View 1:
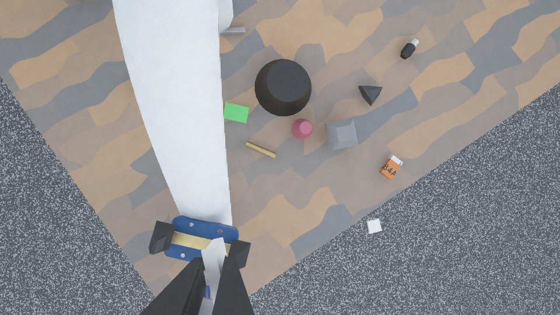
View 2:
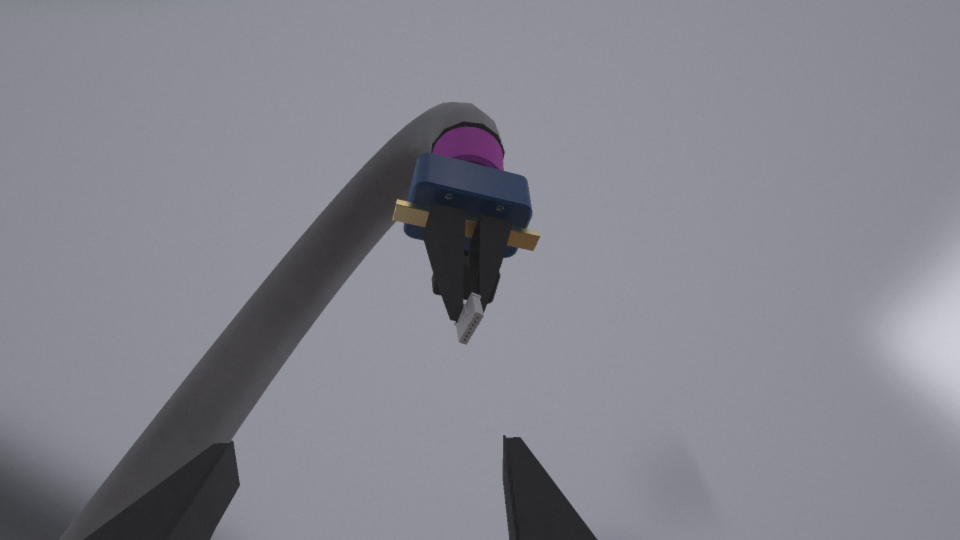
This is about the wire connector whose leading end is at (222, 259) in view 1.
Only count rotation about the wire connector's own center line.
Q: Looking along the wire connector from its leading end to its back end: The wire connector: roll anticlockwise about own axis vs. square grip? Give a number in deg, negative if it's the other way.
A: -12
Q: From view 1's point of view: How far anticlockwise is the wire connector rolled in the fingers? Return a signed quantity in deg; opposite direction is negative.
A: 12
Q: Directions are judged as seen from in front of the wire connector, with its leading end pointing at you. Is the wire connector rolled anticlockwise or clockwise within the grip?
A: Clockwise
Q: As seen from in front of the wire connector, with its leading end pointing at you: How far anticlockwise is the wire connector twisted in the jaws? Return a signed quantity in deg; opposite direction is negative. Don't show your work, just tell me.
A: -12
